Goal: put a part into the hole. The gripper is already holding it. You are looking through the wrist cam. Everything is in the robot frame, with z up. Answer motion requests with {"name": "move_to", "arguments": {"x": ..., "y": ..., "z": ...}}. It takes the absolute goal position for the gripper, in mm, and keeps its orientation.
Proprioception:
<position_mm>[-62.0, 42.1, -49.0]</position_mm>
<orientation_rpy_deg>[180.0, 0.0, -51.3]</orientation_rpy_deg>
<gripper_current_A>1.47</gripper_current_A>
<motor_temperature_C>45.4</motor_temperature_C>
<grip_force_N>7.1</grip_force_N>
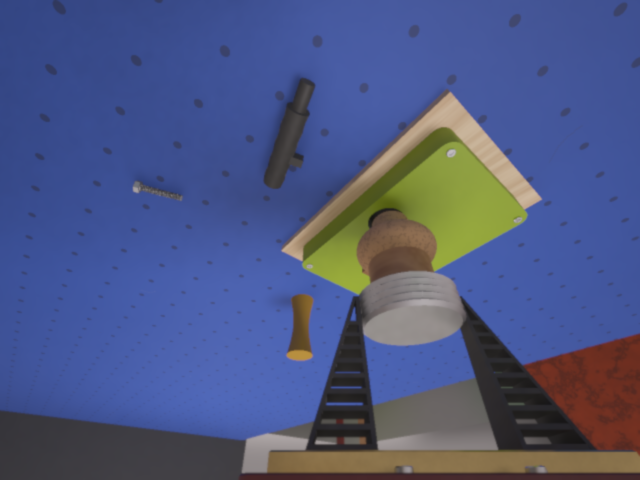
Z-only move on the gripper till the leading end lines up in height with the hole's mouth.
{"name": "move_to", "arguments": {"x": -62.0, "y": 42.1, "z": -53.7}}
